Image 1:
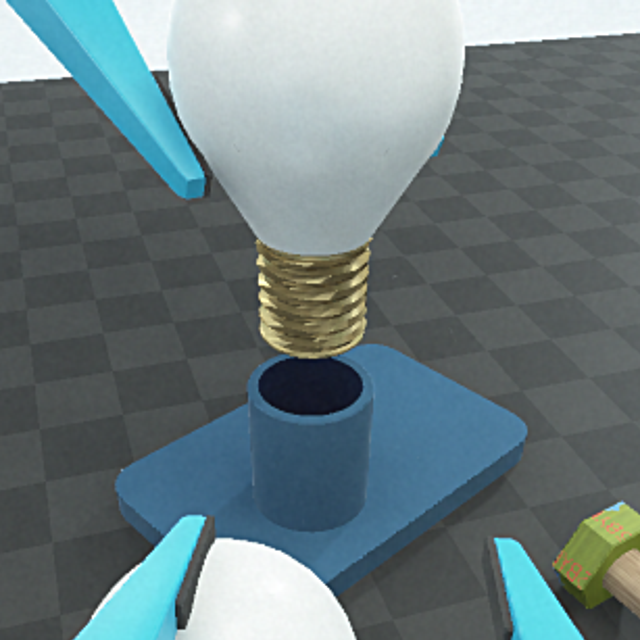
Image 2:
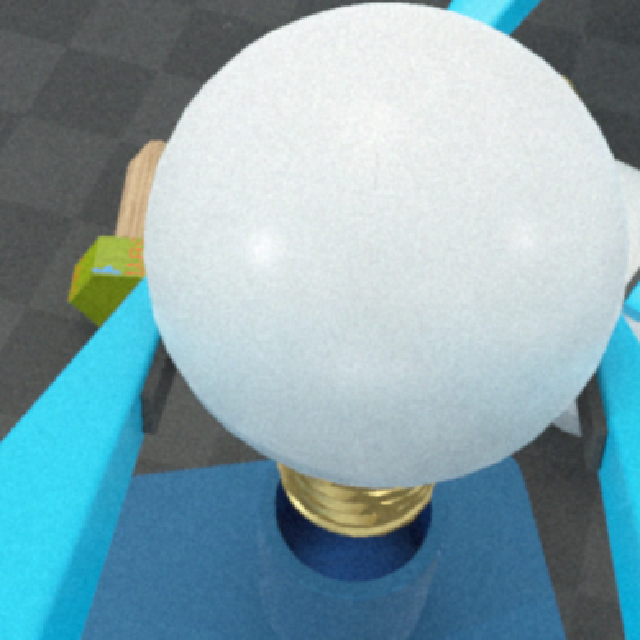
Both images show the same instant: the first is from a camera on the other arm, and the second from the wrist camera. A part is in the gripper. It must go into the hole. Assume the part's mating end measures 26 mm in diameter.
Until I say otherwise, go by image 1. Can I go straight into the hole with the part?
Yes. It's lined up and straight, so push it straight in.
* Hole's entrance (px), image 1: (310, 384)
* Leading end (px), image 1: (312, 332)
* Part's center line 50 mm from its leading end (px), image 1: (315, 113)
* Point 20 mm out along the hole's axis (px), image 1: (311, 314)
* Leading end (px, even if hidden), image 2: (357, 463)
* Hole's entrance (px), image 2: (353, 504)
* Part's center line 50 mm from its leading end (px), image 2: (379, 288)
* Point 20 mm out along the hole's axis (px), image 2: (360, 452)
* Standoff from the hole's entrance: 15.3 mm
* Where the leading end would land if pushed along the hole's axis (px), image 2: (352, 503)
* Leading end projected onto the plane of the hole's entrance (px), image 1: (312, 384)
